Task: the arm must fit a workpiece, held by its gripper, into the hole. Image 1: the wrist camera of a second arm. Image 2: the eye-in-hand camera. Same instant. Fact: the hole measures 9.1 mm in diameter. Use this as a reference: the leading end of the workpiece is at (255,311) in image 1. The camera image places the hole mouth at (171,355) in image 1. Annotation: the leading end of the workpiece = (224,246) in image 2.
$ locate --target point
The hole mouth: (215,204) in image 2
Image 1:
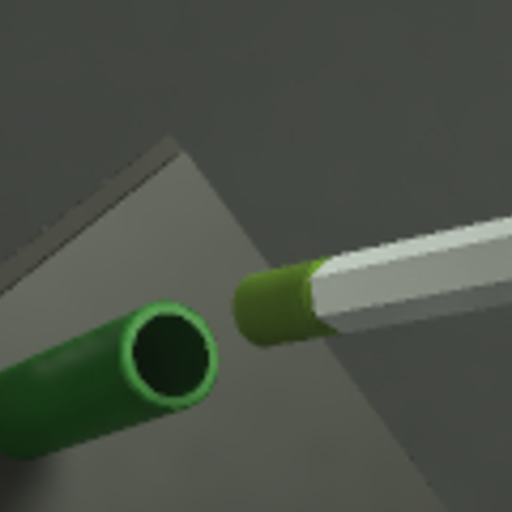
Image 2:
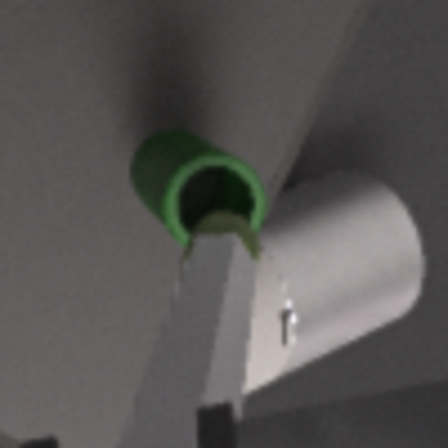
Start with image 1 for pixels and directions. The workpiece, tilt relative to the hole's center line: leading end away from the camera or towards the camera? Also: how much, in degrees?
Towards, 9°
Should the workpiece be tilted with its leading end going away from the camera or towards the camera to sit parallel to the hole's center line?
Away
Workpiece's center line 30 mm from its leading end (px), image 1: (468,268)
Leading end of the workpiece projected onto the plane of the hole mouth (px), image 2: (204,229)
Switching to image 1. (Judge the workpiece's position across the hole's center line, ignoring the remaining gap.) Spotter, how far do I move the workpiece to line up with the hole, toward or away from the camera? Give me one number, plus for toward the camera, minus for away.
+3 mm
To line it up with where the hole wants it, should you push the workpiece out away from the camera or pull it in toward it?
Pull in
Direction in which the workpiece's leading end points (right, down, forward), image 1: [-0.66, 0.13, 0.74]
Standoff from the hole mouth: 15 mm
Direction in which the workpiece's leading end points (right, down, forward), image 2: [0.04, 0.04, 1.00]
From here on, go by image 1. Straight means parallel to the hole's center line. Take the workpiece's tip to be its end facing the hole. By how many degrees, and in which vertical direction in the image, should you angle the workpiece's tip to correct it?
7° down
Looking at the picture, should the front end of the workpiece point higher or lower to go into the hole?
lower
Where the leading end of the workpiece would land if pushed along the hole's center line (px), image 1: (189,338)
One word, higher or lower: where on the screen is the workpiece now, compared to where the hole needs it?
higher
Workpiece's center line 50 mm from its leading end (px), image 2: (198,356)
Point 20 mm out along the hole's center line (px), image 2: (244,226)
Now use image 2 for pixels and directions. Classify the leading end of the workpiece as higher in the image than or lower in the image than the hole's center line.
Lower
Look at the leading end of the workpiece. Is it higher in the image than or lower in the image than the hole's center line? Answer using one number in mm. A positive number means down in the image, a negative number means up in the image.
3
